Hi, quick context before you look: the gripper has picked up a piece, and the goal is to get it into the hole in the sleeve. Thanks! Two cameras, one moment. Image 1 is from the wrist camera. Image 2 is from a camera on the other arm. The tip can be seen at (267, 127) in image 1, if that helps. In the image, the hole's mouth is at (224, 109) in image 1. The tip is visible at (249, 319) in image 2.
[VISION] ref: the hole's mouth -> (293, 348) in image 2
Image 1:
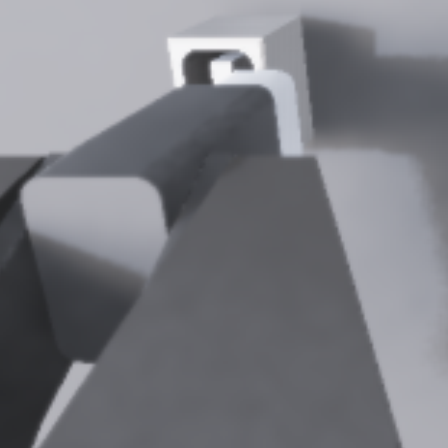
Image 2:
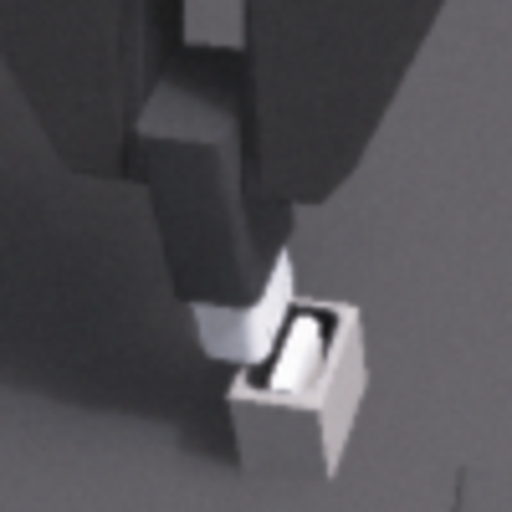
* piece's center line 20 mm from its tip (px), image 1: (189, 198)
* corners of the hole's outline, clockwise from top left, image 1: (178, 49), (252, 48), (267, 166), (197, 166)
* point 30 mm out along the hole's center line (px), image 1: (68, 223)
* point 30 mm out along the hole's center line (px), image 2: (261, 151)
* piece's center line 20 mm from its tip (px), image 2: (222, 191)
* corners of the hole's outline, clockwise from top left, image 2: (277, 300), (344, 310), (311, 398), (240, 387)
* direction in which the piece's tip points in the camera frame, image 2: [0.01, 0.65, 0.76]
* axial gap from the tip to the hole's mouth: 2.2 mm
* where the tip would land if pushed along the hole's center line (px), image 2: (251, 332)
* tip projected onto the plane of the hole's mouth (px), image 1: (273, 121)
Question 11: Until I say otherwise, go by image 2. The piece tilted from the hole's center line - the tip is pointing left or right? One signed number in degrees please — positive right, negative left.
+1
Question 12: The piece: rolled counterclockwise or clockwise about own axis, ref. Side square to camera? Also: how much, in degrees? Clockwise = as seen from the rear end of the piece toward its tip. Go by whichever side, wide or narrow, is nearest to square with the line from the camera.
26 degrees clockwise
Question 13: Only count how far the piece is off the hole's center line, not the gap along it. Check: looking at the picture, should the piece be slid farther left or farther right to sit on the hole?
Farther right
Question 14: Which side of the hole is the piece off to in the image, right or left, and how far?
Left, 4.4 mm
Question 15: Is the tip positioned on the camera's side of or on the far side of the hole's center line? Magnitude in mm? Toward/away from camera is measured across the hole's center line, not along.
3.6 mm to the far side
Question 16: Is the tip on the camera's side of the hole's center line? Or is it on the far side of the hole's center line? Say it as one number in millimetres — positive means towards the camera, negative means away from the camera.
-3.6
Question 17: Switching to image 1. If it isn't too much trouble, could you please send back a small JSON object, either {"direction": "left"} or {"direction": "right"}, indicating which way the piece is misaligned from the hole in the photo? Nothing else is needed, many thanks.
{"direction": "right"}
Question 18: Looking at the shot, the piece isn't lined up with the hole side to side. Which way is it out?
Right
